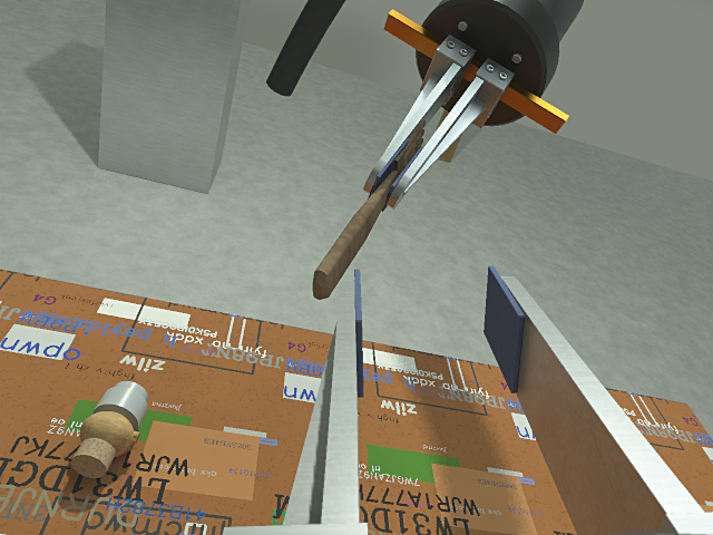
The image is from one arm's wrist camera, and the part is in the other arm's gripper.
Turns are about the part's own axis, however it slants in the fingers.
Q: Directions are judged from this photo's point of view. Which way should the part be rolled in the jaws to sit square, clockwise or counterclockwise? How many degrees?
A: 17° clockwise
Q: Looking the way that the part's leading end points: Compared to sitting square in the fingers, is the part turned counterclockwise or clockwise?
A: Clockwise
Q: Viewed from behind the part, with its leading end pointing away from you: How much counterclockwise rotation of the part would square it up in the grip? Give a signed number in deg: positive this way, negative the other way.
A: 17
